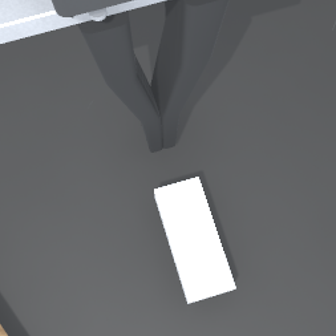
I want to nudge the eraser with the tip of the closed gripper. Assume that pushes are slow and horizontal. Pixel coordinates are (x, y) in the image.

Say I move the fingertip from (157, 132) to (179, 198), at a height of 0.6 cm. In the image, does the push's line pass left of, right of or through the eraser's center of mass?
Through it

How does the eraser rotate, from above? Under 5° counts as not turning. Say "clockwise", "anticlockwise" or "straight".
straight
